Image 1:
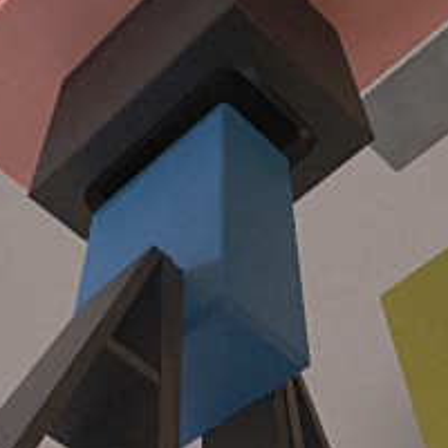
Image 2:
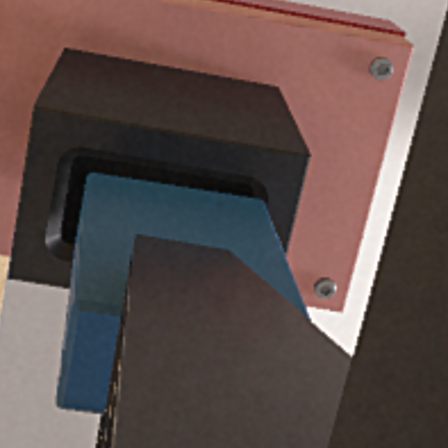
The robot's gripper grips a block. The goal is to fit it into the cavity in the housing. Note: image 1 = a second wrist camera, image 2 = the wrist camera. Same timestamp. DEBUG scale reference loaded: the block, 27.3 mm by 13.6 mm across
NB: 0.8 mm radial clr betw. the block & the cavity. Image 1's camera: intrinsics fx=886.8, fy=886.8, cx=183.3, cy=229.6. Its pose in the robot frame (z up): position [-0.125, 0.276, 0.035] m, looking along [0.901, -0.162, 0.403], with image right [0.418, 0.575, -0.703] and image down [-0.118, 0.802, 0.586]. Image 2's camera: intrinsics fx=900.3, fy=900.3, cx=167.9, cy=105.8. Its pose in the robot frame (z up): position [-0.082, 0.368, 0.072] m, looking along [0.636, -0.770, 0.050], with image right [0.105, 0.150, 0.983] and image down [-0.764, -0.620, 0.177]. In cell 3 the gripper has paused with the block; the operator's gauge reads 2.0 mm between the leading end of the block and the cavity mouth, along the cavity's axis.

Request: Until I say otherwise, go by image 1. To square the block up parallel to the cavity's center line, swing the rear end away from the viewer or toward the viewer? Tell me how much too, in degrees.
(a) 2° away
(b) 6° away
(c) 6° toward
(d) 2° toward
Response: d
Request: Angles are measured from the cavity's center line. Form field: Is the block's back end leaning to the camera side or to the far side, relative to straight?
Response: The back end leans 2° to the far side.
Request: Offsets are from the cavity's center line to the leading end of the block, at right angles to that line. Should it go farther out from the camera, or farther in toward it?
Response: Farther in toward the camera, 1.6 mm.
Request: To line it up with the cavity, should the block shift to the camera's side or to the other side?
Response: the camera's side
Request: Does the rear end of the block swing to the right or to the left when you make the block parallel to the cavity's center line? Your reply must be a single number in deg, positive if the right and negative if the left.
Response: +1
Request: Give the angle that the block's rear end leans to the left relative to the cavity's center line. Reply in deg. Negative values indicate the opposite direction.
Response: +1
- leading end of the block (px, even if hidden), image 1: (188, 186)
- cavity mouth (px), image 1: (197, 169)
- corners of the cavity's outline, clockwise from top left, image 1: (92, 198), (233, 70), (306, 140), (165, 256)
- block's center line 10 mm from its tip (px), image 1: (186, 226)
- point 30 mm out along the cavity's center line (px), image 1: (197, 296)
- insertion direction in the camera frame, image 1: [0.01, -0.56, 0.83]
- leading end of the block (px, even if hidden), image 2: (169, 225)
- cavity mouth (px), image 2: (156, 219)
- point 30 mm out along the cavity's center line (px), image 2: (152, 314)
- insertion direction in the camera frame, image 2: [0.00, -0.27, 0.96]
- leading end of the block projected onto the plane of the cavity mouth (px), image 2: (169, 220)
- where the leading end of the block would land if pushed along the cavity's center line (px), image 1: (188, 179)
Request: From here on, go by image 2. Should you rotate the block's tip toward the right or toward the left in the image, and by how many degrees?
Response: Toward the right, 3°
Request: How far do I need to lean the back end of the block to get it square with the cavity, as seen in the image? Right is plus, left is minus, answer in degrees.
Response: -3°
